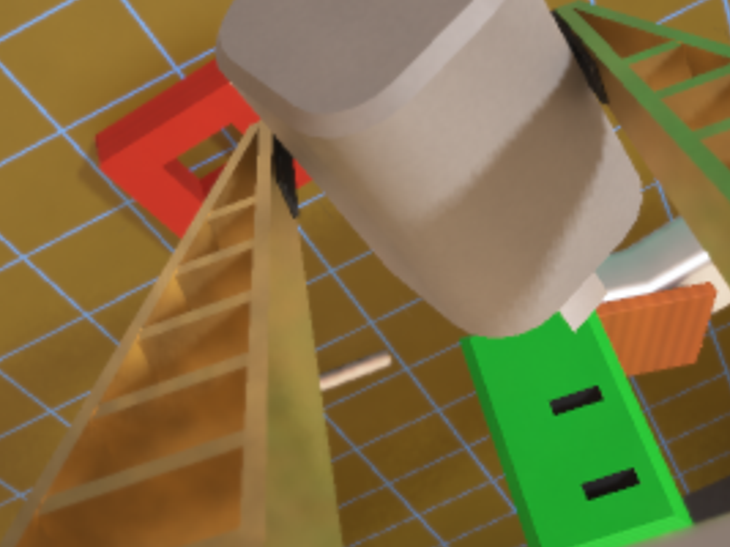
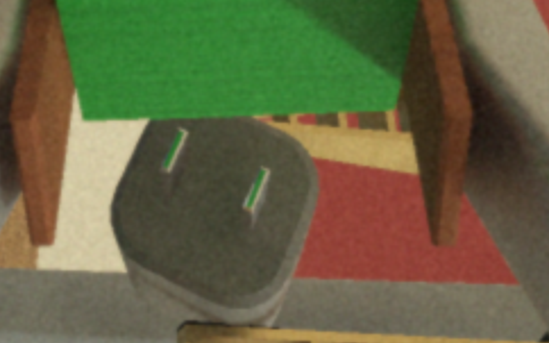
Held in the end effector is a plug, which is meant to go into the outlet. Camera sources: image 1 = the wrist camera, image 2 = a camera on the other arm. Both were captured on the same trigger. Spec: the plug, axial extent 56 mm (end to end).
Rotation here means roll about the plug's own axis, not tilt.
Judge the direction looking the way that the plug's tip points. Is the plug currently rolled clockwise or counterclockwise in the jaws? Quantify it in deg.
counterclockwise, 27°

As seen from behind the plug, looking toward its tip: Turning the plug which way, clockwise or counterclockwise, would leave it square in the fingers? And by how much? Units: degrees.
clockwise, 27°
